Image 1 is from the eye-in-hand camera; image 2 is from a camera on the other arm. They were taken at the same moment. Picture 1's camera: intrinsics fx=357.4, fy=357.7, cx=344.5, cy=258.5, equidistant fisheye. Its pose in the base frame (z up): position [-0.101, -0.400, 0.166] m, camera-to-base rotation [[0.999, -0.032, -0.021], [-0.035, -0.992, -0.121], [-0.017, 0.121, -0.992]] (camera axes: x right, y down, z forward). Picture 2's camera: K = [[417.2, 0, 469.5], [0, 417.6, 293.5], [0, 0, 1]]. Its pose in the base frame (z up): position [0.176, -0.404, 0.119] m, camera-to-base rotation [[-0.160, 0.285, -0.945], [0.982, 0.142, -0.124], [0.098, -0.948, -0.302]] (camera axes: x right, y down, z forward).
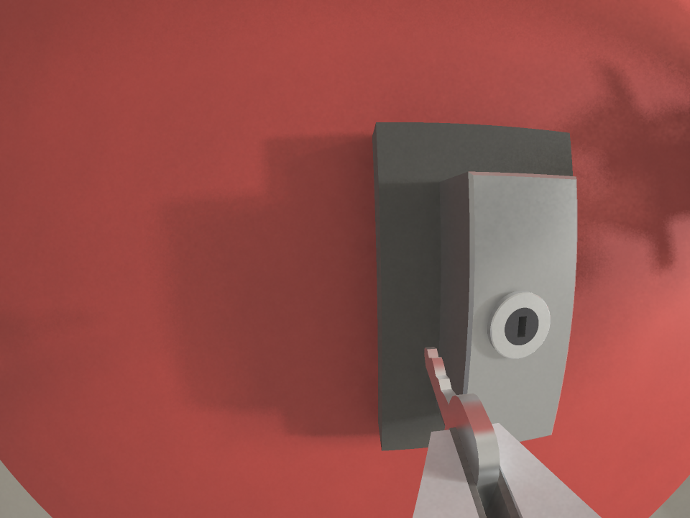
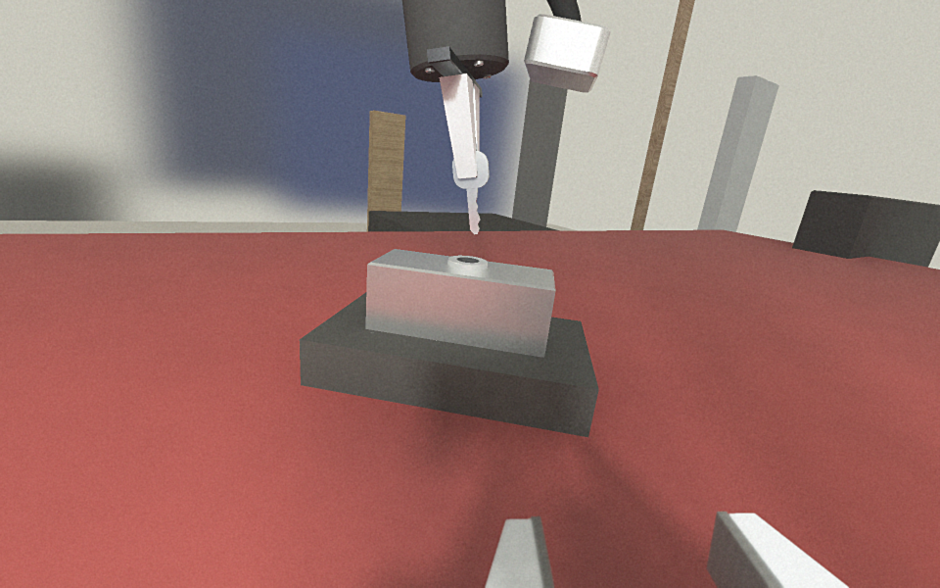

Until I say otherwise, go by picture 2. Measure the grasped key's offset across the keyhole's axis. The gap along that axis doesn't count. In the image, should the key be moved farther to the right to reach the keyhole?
No
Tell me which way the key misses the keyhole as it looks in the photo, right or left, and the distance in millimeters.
Right, 3.2 millimeters
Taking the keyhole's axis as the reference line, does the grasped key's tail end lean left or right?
Left
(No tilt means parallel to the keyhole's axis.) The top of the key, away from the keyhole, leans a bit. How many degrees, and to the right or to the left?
11° to the left
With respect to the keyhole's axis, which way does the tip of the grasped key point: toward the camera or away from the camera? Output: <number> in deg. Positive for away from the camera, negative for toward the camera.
-1
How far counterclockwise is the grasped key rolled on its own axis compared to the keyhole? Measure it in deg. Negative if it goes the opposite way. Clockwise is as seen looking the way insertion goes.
0
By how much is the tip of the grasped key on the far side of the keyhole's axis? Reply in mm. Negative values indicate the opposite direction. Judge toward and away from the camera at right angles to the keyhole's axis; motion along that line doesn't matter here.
32.8
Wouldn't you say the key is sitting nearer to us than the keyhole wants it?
No
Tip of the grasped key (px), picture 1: (429, 350)
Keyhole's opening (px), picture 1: (522, 326)
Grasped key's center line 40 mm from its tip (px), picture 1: (469, 461)
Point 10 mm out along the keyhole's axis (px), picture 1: (536, 336)
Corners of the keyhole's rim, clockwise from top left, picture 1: (519, 316), (526, 316), (524, 336), (517, 337)
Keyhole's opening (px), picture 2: (467, 260)
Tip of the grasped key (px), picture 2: (476, 234)
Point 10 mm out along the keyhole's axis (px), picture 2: (469, 242)
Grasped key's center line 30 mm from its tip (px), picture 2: (472, 184)
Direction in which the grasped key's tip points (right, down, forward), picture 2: [0.09, 0.96, 0.28]
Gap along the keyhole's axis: 9.4 mm
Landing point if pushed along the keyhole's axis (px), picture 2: (474, 248)
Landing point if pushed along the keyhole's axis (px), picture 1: (422, 338)
